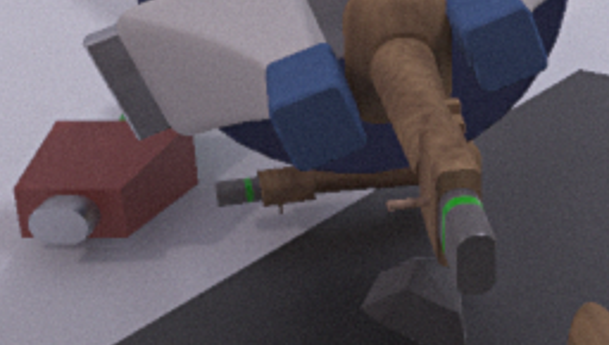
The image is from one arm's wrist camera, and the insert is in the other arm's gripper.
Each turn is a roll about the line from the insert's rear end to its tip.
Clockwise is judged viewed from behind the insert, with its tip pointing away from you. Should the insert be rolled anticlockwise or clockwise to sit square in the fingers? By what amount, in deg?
clockwise, 20 degrees

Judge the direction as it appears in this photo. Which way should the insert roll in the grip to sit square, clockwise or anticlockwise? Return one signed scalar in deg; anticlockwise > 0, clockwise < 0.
20
